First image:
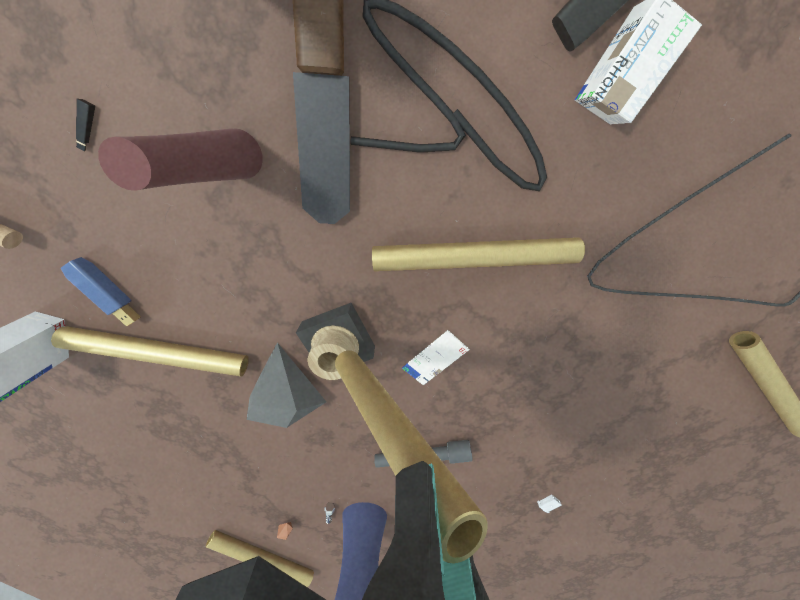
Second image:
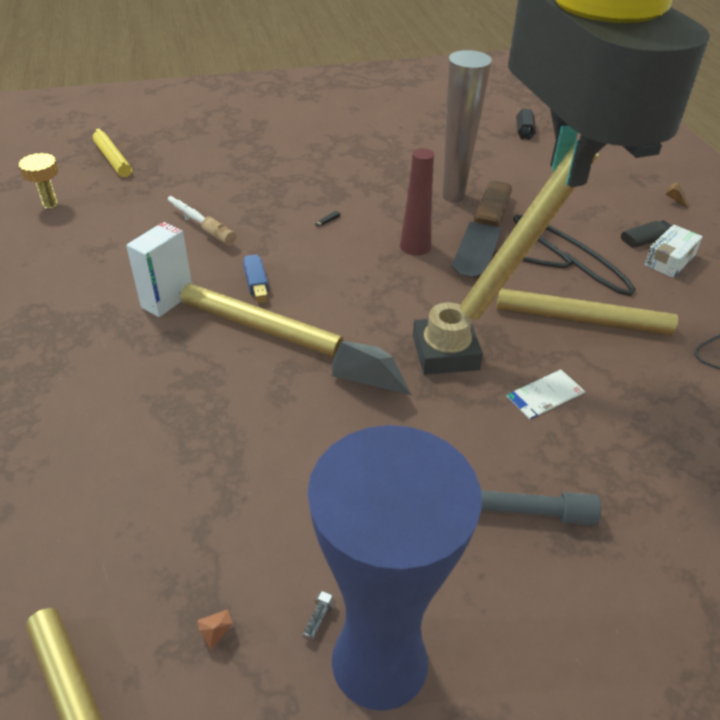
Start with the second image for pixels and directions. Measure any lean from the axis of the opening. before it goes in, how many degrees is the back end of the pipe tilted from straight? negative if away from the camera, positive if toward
-12°
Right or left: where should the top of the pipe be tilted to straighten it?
left
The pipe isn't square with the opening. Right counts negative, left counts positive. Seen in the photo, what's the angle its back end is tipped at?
-24°
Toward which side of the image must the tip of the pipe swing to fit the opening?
Right
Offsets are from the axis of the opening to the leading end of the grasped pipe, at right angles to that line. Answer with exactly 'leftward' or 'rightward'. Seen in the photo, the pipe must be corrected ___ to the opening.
leftward
